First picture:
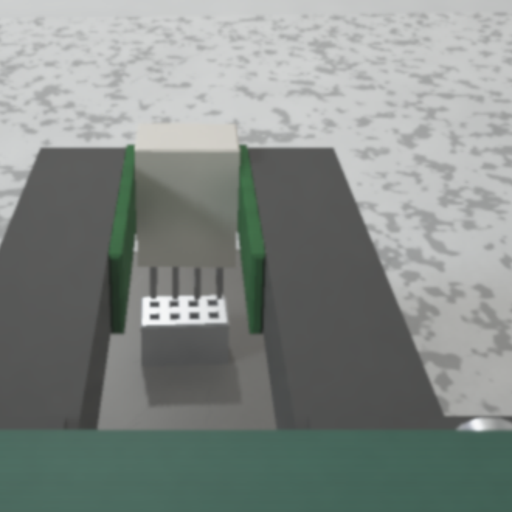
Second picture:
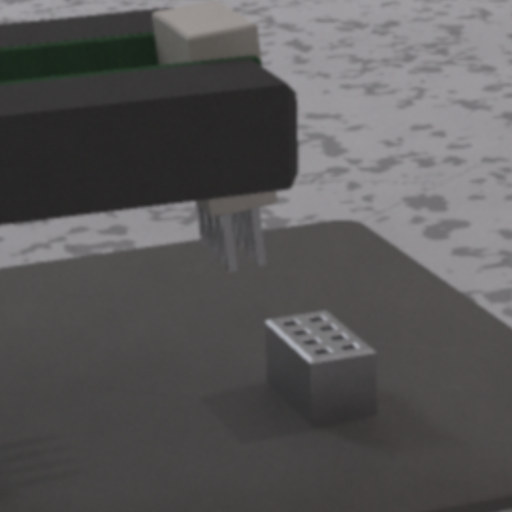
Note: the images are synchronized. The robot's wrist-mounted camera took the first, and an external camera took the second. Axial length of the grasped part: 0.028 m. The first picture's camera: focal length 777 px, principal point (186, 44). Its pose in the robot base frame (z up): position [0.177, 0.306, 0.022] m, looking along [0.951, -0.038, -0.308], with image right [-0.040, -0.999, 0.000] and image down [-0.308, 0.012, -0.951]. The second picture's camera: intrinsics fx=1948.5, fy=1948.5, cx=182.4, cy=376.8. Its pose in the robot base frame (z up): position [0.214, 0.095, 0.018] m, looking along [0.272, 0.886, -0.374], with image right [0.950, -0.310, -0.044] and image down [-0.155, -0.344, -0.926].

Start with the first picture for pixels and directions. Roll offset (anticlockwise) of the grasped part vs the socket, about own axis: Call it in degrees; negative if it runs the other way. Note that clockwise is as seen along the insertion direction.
-2

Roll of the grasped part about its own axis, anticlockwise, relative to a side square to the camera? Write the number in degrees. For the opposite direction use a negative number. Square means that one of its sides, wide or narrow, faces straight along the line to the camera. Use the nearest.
0

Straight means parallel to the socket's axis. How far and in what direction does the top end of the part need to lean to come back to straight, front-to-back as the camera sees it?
5° away from the camera

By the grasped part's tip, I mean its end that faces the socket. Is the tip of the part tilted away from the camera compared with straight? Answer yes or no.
yes

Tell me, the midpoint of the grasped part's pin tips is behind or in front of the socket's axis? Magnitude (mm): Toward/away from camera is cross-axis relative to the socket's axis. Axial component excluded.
10.7 mm in front

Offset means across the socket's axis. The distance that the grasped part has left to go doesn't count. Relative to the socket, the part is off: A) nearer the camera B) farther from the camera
A

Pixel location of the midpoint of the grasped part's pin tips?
(186, 289)

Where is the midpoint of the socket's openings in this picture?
(184, 309)

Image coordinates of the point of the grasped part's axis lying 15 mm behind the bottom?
(186, 212)

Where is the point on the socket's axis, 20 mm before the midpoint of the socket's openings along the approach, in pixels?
(184, 211)

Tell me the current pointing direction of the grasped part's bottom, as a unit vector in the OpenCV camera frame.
[0.00, 0.92, 0.39]

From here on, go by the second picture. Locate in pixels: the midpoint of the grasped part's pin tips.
(233, 253)

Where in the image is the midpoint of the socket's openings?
(319, 333)

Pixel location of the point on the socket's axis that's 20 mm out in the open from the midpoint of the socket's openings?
(316, 175)

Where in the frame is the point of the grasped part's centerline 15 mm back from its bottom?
(217, 131)

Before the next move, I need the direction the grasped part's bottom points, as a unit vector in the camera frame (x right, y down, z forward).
[0.13, 0.91, 0.40]

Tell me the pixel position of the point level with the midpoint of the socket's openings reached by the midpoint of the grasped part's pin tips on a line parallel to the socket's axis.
(236, 347)

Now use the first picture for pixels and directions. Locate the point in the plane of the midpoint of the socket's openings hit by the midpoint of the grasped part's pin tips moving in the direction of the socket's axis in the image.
(186, 350)

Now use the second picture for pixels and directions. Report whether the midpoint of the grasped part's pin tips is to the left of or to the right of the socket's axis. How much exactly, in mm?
10.1 mm left

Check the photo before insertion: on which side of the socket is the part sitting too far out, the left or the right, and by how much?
The left, 10.1 mm
